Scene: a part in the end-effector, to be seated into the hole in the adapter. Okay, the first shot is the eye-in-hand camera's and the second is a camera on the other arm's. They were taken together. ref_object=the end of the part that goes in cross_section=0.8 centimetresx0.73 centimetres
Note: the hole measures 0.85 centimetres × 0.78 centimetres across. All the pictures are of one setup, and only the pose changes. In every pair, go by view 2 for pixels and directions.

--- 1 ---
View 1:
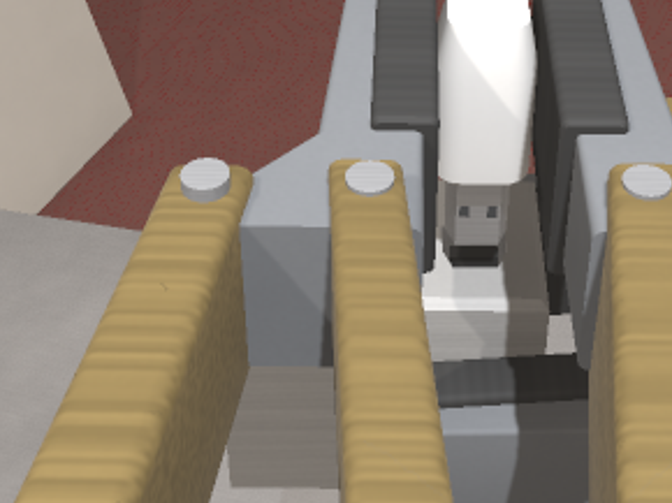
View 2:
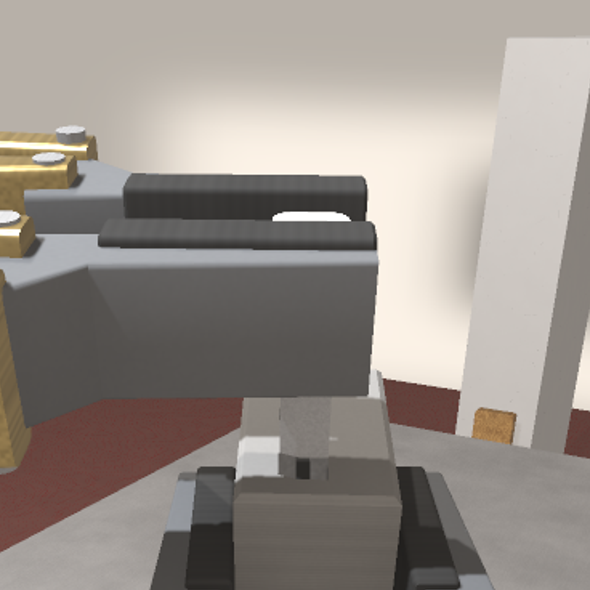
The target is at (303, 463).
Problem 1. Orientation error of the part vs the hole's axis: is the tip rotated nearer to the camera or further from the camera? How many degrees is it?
0.0°
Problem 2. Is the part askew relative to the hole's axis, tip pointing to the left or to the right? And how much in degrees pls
0.0°
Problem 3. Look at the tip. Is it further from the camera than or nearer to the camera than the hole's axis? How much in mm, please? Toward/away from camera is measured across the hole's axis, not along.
0 mm
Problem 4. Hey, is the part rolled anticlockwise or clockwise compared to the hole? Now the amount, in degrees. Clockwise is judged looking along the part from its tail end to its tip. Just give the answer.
0.0°
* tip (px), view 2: (303, 444)
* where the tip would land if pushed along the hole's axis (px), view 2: (303, 463)
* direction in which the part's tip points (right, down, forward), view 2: [0.00, 0.81, 0.59]

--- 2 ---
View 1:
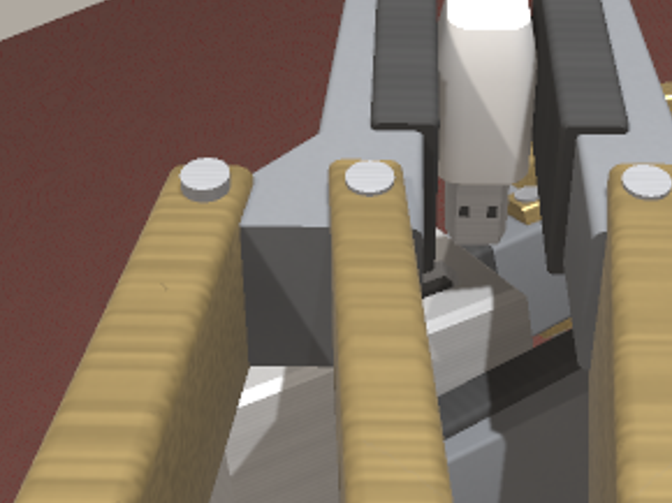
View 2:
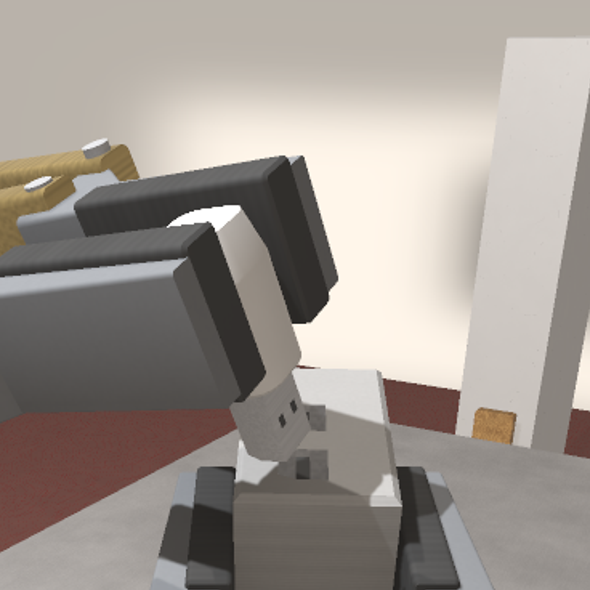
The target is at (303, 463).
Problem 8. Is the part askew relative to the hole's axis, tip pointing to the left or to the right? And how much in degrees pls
right, 18.0°
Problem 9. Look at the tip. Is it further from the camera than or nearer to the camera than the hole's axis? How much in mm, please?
nearer, 6 mm
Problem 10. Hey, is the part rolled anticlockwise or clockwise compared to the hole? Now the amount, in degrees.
clockwise, 27.5°
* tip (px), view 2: (278, 445)
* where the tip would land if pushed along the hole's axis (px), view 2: (277, 486)
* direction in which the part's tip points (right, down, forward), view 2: [0.31, 0.77, 0.55]

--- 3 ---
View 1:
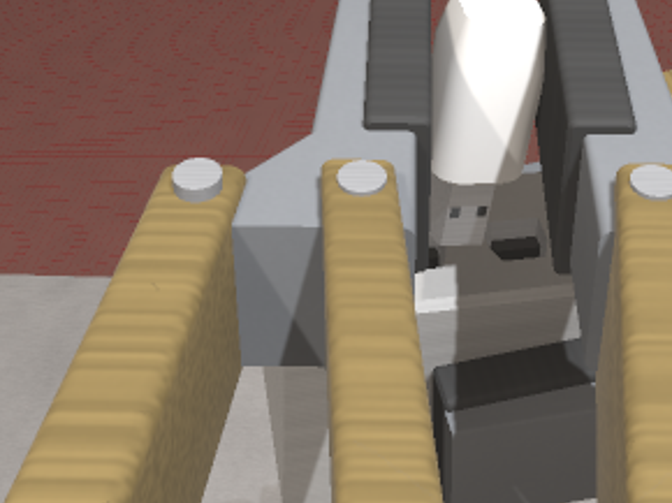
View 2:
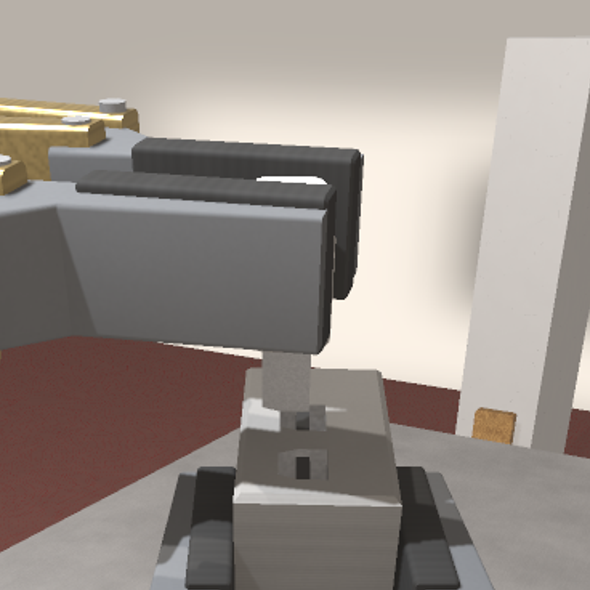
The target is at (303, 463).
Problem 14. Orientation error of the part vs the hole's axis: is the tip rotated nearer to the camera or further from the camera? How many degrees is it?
further, 5.0°
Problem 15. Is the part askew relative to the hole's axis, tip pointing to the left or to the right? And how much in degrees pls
left, 0.1°
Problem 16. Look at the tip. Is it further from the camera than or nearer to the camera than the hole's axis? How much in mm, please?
further, 10 mm
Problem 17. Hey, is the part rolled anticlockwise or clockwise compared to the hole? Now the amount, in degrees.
anticlockwise, 1.5°
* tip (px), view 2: (285, 398)
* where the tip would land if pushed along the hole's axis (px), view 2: (284, 430)
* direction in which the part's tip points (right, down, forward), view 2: [0.01, 0.75, 0.66]

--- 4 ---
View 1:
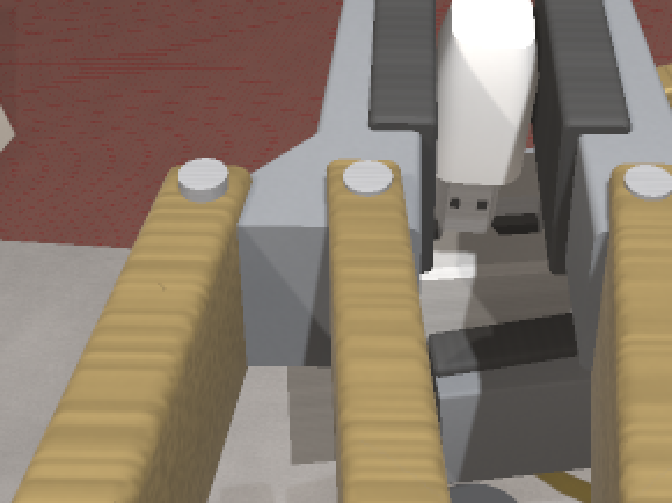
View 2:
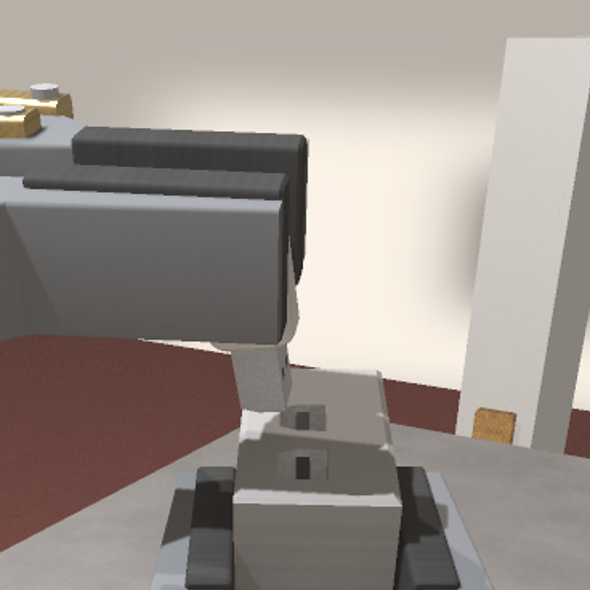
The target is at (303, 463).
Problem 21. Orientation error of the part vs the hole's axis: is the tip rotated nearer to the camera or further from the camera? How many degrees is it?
further, 2.4°
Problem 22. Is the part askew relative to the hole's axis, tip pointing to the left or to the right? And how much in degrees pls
right, 8.3°
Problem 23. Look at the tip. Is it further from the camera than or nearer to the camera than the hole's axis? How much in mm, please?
further, 8 mm
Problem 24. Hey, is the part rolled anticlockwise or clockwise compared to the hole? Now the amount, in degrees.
clockwise, 7.6°
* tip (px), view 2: (266, 399)
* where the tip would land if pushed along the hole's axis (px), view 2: (266, 434)
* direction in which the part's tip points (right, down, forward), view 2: [0.15, 0.78, 0.61]

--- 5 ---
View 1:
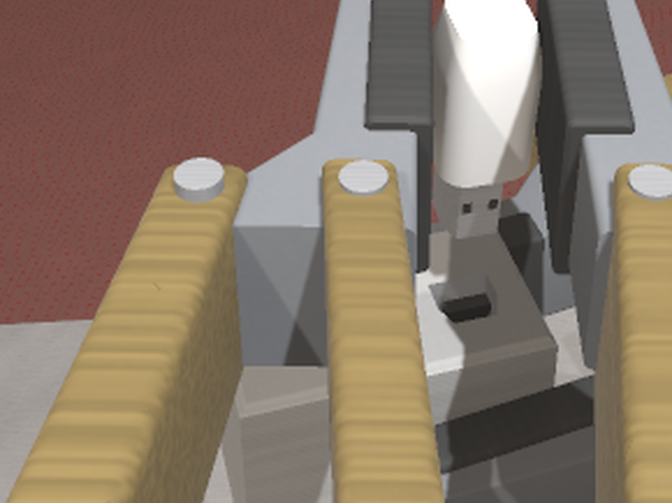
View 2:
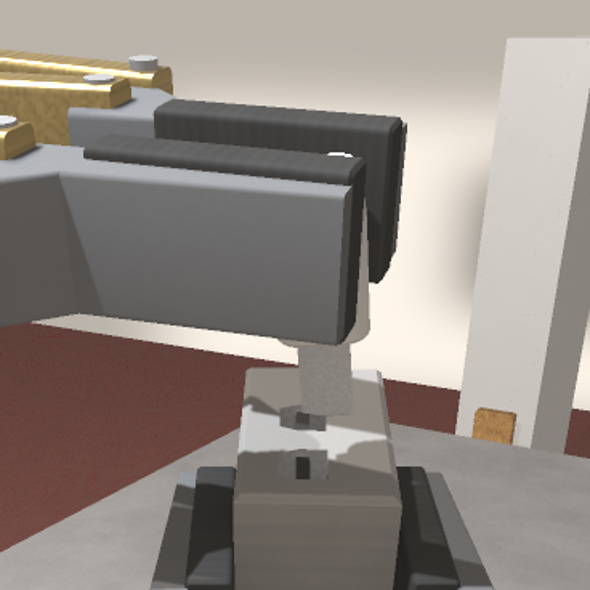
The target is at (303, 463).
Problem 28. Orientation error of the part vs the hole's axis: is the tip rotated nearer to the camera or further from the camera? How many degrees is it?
further, 0.5°
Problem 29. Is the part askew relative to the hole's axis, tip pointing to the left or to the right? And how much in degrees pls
right, 5.7°
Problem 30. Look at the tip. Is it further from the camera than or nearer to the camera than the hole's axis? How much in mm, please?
nearer, 1 mm
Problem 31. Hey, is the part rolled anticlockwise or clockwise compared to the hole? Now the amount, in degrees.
clockwise, 1.5°
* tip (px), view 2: (327, 402)
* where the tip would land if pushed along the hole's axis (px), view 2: (324, 467)
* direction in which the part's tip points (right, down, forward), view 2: [0.10, 0.80, 0.59]
